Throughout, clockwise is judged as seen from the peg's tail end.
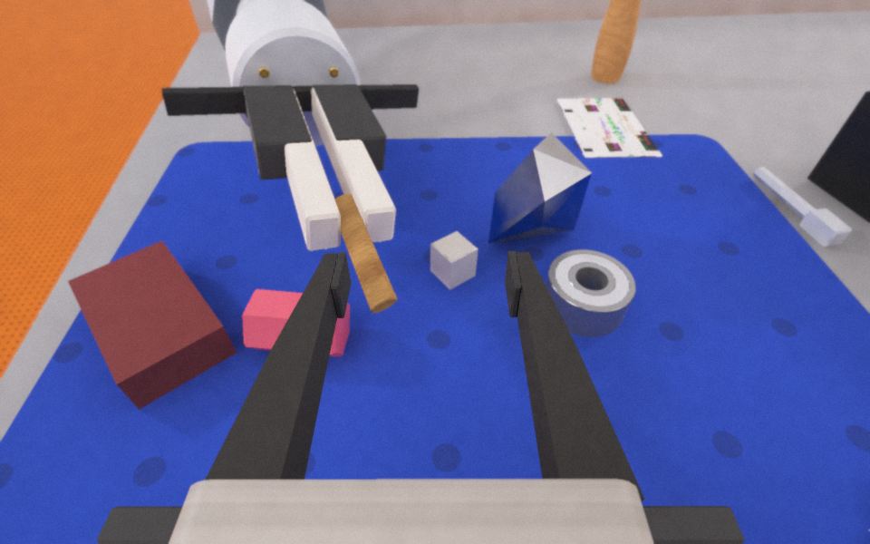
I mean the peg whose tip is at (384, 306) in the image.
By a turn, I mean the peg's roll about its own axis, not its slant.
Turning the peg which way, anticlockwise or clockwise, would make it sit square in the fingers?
Anticlockwise

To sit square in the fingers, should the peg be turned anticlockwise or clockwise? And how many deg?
27° anticlockwise

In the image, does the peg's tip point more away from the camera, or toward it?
Toward
